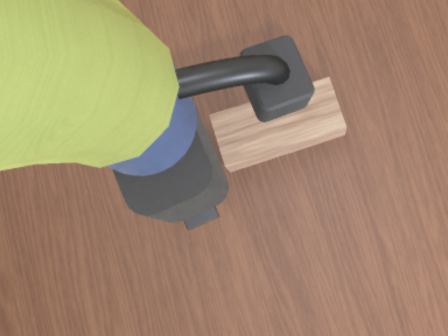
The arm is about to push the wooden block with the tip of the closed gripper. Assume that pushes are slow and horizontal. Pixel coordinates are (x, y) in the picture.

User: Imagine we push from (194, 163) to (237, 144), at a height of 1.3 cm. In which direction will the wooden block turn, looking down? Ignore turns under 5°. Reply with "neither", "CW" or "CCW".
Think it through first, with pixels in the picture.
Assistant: In the picture, it goes mostly right.
The center of mass is at (279, 125).
The push's line passes through the center of mass.
Pushing right, through the center of mass, slides it with almost no turn.
Answer: neither
